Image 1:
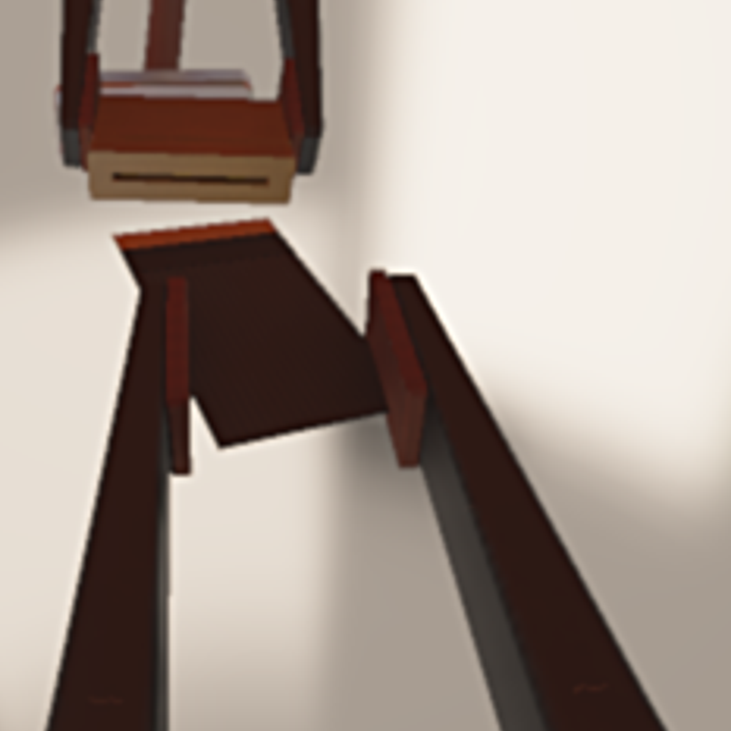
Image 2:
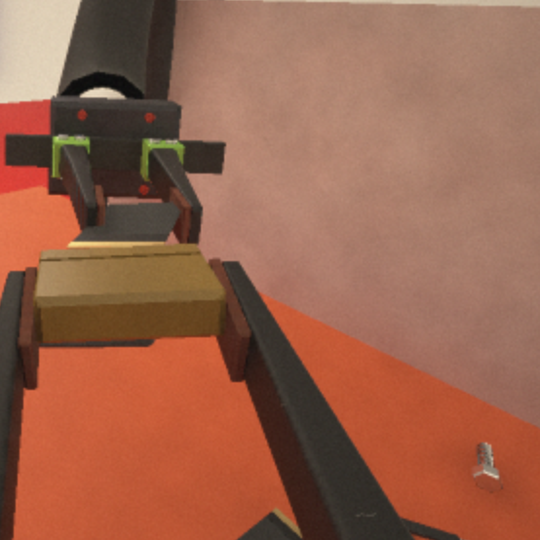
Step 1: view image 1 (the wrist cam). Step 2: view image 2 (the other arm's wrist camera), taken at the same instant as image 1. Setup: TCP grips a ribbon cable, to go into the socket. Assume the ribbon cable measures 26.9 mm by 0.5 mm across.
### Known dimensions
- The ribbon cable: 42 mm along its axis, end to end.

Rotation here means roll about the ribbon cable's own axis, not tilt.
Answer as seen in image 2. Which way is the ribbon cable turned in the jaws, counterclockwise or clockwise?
Counterclockwise

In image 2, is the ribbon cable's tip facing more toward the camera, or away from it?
Toward

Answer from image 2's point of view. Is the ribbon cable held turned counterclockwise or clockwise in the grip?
Counterclockwise

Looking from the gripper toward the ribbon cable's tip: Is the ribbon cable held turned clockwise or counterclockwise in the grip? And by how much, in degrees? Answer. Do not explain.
11 degrees clockwise

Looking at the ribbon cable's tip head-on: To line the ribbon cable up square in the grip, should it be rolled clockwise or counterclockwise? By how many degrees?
11 degrees clockwise
